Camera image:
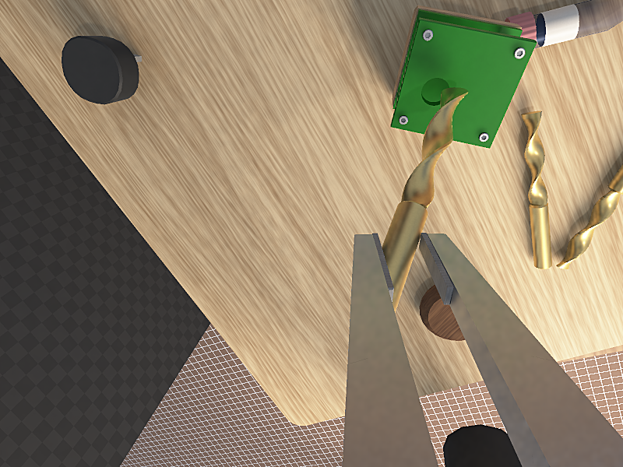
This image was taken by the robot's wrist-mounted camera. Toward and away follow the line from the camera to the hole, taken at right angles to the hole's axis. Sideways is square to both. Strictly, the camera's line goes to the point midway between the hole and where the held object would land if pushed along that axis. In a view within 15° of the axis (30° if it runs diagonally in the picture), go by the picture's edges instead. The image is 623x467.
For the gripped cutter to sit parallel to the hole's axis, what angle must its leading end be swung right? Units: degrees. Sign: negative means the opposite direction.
-21
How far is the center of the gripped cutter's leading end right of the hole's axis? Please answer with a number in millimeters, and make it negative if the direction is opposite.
8.4
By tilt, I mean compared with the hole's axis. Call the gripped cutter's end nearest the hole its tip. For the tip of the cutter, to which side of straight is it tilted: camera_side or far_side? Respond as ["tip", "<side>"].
["tip", "camera_side"]
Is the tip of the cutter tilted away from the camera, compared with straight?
No
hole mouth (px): (435, 92)
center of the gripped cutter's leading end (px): (454, 92)
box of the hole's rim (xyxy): [421, 77, 449, 105]
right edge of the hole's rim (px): (449, 87)
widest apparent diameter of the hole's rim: 30 px
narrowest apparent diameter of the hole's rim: 26 px
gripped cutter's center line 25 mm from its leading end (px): (440, 131)
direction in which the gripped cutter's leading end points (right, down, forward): [0.38, -0.84, 0.39]
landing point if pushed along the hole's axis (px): (453, 87)
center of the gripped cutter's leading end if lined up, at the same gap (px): (436, 97)
